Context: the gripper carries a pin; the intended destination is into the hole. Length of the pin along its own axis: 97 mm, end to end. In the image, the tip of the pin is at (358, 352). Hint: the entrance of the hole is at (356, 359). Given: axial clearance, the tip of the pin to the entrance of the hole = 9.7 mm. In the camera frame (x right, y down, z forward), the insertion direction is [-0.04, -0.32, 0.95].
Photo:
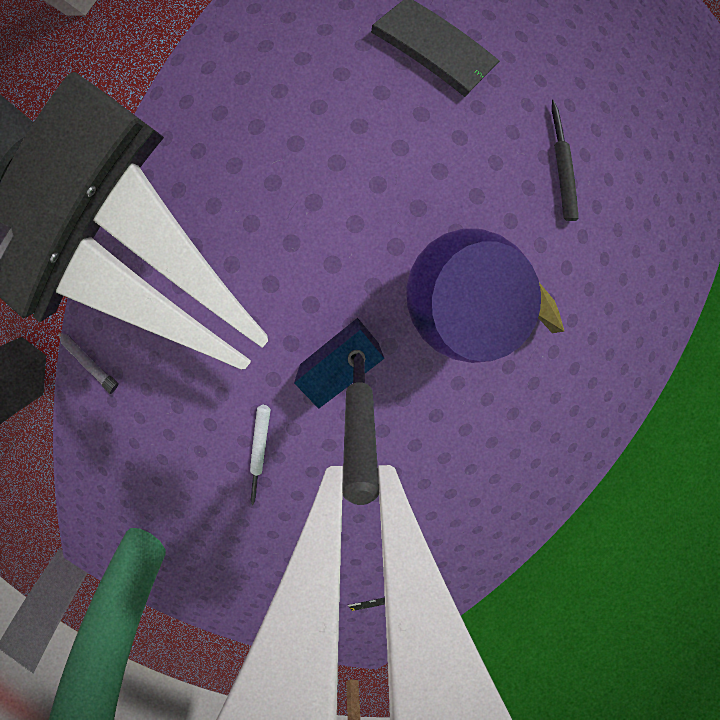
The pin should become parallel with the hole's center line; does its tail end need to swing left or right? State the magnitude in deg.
4° right

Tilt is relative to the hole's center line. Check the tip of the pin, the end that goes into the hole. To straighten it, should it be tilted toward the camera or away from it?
Away from it

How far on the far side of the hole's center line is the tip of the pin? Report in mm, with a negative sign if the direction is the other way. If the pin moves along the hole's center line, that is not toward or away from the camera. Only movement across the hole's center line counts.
-6.8

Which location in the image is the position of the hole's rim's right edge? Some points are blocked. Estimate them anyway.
(362, 358)

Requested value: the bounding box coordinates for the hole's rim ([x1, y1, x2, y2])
[350, 353, 362, 365]

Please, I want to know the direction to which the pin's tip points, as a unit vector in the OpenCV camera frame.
[0.00, -0.50, 0.87]

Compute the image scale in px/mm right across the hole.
1.7

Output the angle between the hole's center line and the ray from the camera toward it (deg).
19

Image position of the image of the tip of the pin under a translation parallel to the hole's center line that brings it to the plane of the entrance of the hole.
(357, 347)
